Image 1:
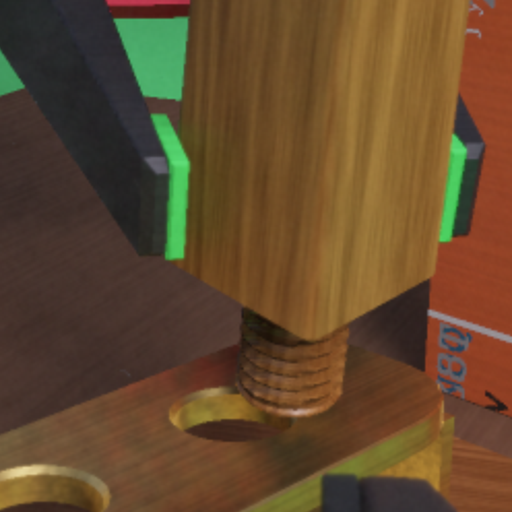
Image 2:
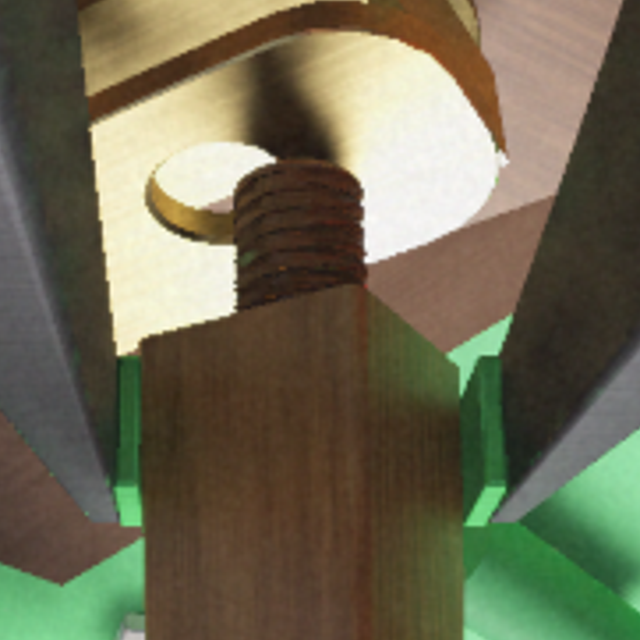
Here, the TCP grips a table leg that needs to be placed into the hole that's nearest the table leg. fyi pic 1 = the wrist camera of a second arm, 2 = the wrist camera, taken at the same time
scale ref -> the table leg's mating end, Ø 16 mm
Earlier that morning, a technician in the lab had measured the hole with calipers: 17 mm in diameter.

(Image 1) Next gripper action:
Tilt the table leg's tail end 4° left and 12° away from the camera, pivoting on its tip. Shift the table leg 0.8 cm left and 0.6 cm toward the camera. Then push it straight in.
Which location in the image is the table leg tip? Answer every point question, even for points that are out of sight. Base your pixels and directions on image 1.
[287, 387]
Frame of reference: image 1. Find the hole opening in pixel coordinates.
[233, 413]
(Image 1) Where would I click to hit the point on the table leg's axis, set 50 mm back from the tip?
[322, 73]
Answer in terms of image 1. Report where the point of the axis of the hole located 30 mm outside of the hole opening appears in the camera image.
[235, 214]
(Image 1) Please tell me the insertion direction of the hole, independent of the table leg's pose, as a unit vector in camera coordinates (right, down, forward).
[-0.02, 0.93, 0.37]
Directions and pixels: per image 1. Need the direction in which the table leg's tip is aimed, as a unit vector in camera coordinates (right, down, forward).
[-0.09, 0.83, 0.55]
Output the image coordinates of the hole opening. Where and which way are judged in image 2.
[221, 196]
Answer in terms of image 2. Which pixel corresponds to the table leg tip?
[298, 189]
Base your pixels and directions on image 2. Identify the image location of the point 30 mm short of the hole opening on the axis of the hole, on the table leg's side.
[221, 404]
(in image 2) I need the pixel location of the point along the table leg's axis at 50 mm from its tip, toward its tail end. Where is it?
[308, 605]
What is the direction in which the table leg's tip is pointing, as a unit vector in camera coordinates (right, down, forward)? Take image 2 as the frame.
[0.01, -0.94, 0.34]
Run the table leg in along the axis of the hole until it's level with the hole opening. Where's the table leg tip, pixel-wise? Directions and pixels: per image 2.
[298, 178]
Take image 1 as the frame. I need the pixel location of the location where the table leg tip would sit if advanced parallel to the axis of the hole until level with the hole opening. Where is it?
[287, 398]
